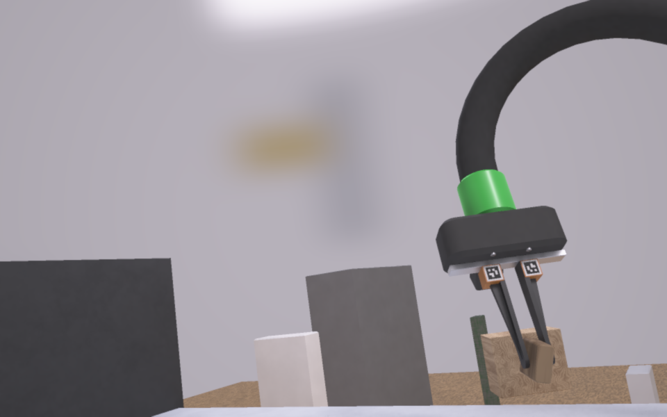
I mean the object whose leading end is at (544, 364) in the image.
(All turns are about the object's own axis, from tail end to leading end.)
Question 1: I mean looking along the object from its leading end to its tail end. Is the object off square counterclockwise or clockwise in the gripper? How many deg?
Clockwise, 15 deg

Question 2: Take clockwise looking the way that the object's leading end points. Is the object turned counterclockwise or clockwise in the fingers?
Counterclockwise

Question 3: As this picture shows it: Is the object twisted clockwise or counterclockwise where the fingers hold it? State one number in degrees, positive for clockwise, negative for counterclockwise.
15
